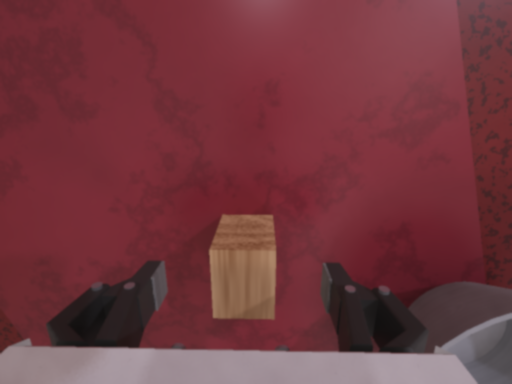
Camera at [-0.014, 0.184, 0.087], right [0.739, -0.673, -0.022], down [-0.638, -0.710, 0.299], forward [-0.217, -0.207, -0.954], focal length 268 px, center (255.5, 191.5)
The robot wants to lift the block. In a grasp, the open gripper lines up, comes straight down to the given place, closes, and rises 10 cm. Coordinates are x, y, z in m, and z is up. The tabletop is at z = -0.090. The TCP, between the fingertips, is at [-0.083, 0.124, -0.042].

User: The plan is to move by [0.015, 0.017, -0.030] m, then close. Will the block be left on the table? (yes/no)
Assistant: no
